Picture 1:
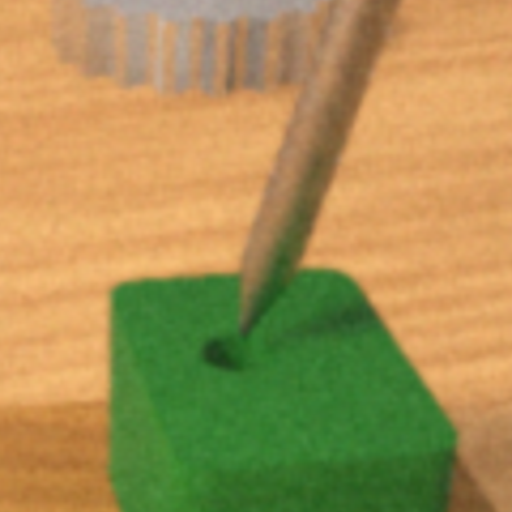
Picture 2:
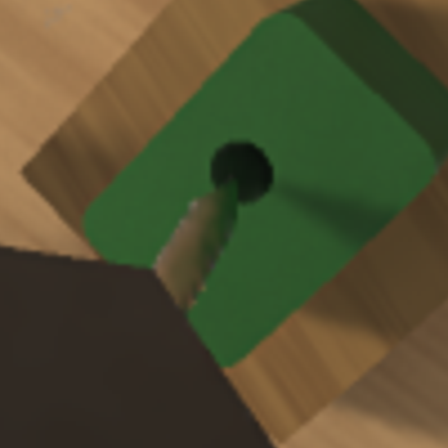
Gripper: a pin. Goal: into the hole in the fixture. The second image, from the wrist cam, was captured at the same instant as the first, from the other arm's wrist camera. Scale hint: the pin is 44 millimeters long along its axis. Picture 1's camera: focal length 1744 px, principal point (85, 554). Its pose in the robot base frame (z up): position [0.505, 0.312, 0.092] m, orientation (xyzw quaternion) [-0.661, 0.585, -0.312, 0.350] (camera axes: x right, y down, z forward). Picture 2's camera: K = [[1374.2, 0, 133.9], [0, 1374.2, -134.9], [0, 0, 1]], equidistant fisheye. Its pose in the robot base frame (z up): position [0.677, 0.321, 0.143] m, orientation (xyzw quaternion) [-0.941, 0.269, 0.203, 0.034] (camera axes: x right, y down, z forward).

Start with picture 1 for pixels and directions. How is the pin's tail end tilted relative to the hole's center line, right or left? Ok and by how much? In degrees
right, 14°
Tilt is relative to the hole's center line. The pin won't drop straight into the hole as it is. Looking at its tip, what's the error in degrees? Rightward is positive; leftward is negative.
-14°
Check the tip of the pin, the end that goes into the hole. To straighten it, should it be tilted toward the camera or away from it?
Toward the camera
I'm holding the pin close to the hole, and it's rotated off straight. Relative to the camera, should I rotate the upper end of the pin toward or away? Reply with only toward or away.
away
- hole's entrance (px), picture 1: (239, 353)
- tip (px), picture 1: (243, 333)
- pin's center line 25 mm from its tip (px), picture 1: (354, 34)
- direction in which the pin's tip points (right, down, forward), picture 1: [-0.23, 0.72, 0.66]
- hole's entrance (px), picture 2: (241, 172)
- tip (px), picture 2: (234, 180)
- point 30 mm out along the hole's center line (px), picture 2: (100, 276)
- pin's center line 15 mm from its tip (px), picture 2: (179, 274)
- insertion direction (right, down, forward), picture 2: [0.40, -0.04, 0.92]
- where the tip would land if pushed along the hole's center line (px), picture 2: (240, 175)
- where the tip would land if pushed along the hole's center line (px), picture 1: (242, 354)
